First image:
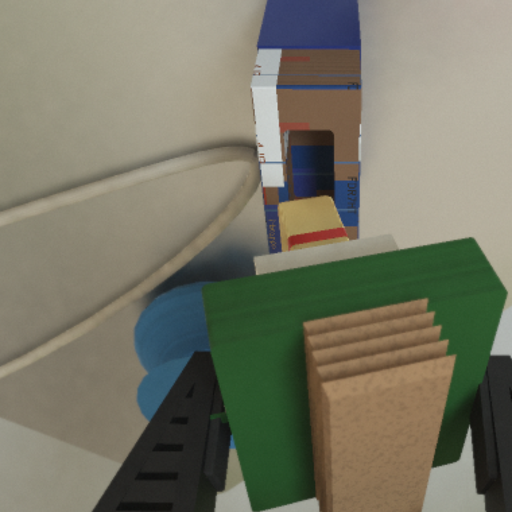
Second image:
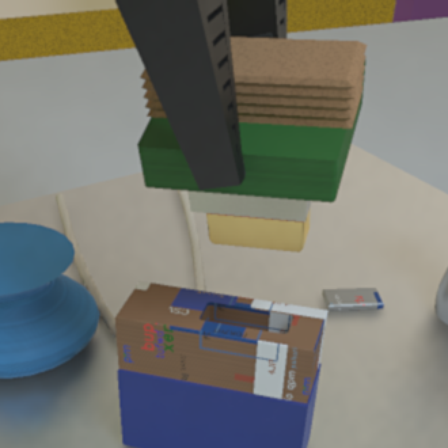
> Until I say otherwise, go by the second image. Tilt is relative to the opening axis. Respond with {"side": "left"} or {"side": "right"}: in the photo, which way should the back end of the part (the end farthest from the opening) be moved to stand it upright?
{"side": "right"}
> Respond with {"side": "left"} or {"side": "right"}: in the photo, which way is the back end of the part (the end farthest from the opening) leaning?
{"side": "left"}
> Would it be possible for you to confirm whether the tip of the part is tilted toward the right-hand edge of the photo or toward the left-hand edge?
It is tilted toward the right-hand edge.
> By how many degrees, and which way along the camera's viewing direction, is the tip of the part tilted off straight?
14° away from the camera
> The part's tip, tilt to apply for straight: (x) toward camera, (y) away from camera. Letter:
x
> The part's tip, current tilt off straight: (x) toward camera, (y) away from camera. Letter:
y
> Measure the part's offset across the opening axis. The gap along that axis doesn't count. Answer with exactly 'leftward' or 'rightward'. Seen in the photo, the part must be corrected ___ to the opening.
leftward
